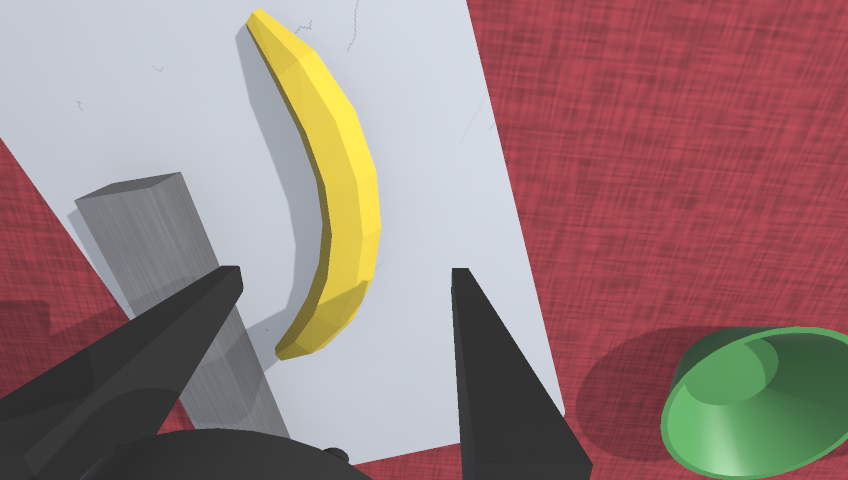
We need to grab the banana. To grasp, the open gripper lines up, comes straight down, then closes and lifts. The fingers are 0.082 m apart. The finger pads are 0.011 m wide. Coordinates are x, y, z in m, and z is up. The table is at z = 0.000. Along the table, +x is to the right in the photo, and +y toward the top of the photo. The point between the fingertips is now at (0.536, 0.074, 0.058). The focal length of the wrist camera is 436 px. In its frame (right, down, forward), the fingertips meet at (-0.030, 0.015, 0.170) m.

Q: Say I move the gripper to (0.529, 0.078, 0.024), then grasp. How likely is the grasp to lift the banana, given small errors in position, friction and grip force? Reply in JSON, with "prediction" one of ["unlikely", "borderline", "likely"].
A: {"prediction": "borderline"}
